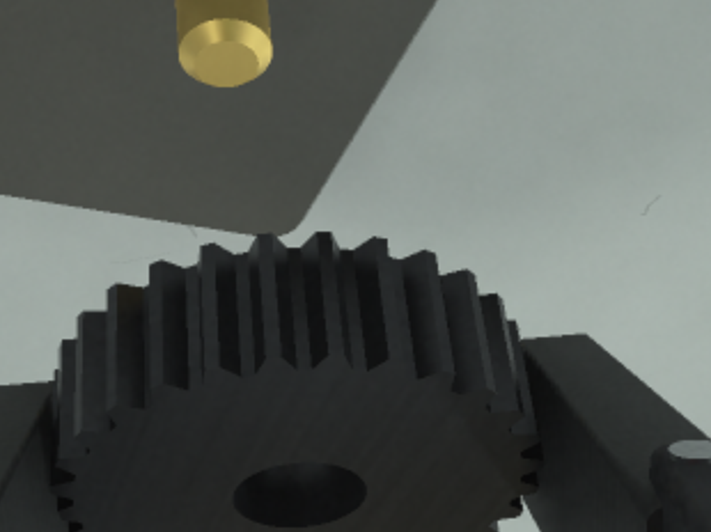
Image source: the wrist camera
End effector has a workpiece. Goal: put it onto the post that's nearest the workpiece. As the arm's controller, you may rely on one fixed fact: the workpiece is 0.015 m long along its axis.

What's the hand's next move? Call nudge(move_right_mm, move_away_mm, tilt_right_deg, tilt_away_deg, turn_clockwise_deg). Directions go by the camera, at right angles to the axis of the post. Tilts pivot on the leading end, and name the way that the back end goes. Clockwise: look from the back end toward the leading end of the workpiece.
nudge(-4.9, 0.1, 1, 4, 0)
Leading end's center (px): (291, 384)
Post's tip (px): (226, 64)
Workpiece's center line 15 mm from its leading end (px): (299, 494)
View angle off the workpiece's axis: 56°
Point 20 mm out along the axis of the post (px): (234, 181)
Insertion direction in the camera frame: [-0.09, -0.89, 0.44]
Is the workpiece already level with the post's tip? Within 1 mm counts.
No
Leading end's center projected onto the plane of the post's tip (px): (262, 61)
